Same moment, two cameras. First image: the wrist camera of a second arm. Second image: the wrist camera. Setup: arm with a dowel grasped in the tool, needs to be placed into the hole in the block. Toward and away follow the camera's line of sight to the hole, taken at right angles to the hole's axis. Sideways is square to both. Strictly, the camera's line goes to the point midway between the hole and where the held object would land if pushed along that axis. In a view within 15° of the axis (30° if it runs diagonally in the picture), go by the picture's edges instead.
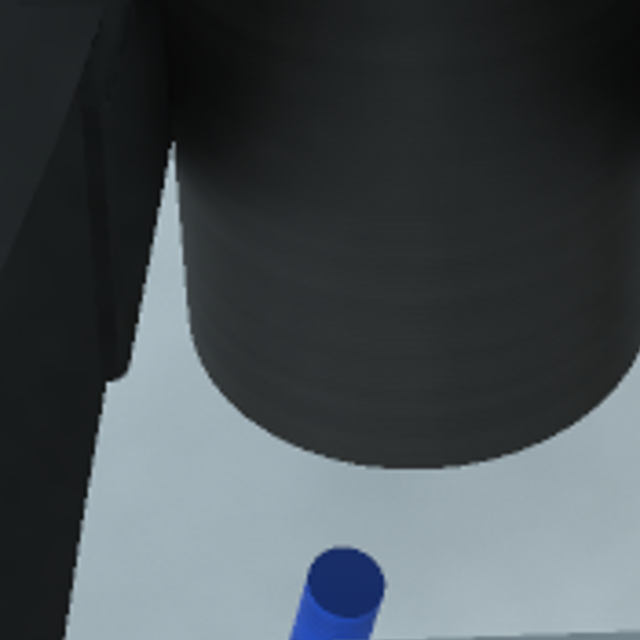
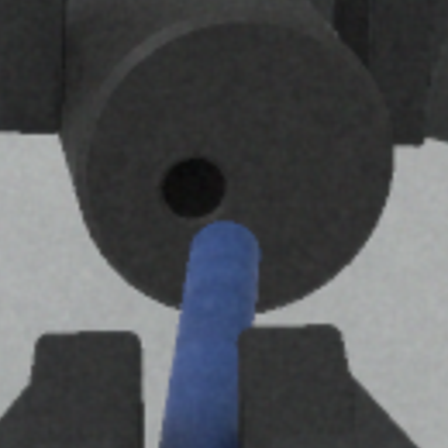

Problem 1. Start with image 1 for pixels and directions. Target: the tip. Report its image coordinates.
[346, 582]
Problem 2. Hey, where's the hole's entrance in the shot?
[361, 277]
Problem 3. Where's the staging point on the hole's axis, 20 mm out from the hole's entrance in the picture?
[369, 488]
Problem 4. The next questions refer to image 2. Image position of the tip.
[225, 253]
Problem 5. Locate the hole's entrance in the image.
[195, 190]
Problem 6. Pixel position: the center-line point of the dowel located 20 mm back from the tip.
[210, 372]
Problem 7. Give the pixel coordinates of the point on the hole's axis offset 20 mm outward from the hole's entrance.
[230, 267]
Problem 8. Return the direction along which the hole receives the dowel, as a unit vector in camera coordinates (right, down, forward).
[-0.19, -0.28, 0.94]
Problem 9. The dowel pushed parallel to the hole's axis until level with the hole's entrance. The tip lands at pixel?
[179, 156]
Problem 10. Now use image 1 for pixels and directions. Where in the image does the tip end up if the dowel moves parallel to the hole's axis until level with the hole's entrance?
[334, 313]
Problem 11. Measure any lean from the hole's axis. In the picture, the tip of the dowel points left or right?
right
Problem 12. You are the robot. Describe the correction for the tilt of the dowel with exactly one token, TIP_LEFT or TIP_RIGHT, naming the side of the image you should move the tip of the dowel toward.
TIP_LEFT
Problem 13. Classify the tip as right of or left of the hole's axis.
Left
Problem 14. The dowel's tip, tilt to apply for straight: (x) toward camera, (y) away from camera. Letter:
y
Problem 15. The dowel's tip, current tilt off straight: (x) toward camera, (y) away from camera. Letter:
x
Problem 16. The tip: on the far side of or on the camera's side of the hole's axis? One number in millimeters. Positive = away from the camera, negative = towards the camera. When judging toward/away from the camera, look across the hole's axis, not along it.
-3.2
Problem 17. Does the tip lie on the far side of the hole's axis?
No
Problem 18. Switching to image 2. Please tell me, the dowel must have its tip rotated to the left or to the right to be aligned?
To the left.
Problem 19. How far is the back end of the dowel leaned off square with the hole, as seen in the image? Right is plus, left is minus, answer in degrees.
-13°
